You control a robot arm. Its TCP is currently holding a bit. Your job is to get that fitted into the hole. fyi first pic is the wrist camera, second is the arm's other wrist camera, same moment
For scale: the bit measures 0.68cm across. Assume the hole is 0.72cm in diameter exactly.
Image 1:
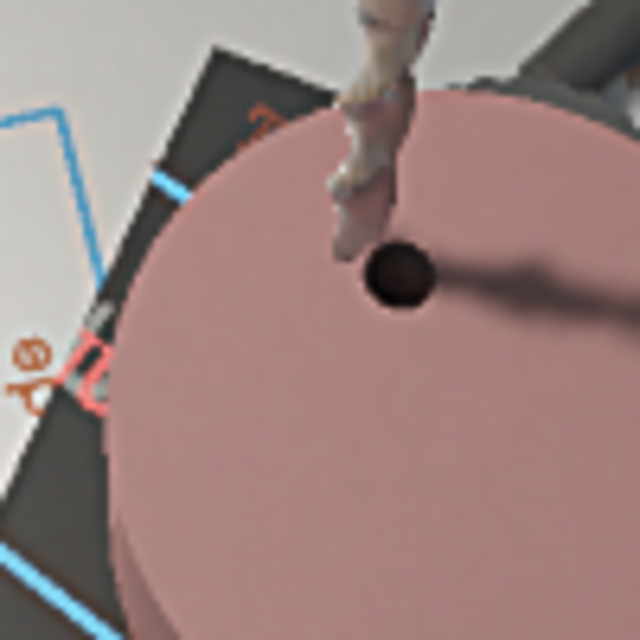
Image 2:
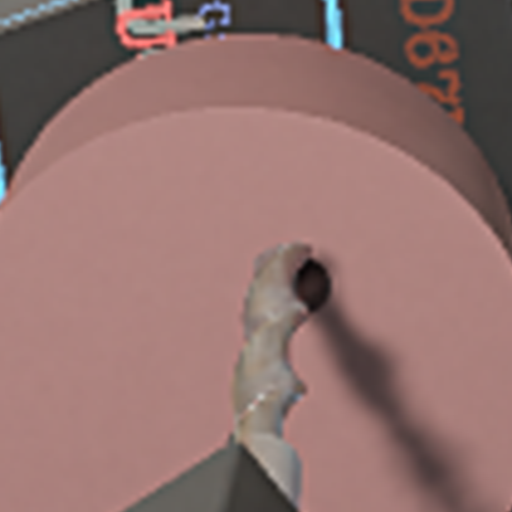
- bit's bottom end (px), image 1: (352,233)
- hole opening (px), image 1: (399,275)
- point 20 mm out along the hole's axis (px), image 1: (419,187)
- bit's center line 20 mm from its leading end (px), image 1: (369,140)
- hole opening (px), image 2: (298,285)
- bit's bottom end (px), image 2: (282,257)
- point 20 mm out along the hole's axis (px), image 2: (292,363)
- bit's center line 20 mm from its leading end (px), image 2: (274,334)
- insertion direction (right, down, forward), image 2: [-0.01, -0.37, 0.93]
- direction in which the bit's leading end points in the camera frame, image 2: [-0.01, -0.37, 0.93]
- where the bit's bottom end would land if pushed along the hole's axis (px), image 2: (284,242)
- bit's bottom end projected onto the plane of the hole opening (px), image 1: (349,252)
